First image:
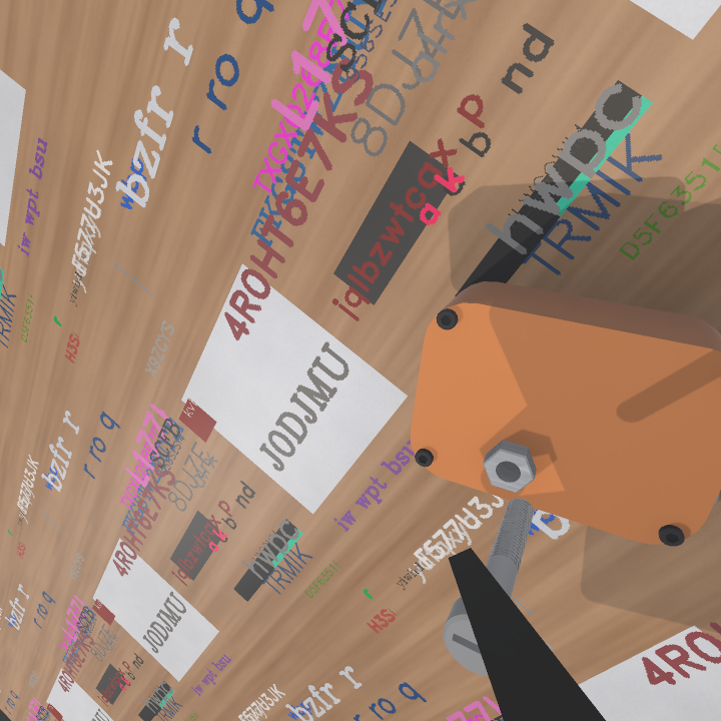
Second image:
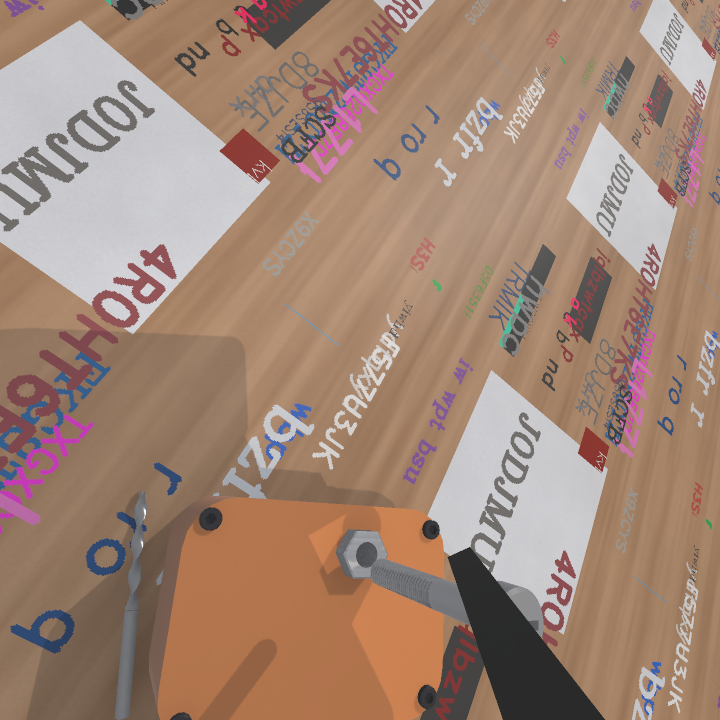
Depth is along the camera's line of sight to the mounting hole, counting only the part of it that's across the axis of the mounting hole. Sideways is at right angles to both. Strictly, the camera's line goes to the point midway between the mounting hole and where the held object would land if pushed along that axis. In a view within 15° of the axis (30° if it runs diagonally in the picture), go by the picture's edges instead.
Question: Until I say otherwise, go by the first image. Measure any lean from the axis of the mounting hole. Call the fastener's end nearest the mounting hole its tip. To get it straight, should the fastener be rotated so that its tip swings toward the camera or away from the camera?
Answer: Toward the camera
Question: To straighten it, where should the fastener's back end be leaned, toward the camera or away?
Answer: It should be leaned away from the camera.
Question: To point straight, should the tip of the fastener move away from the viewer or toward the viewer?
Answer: toward
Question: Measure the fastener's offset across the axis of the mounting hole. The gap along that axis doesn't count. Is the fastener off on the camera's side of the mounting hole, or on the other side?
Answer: the camera's side
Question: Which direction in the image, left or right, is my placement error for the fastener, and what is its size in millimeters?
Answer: Right, 4.8 mm
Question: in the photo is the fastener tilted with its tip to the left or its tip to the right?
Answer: right
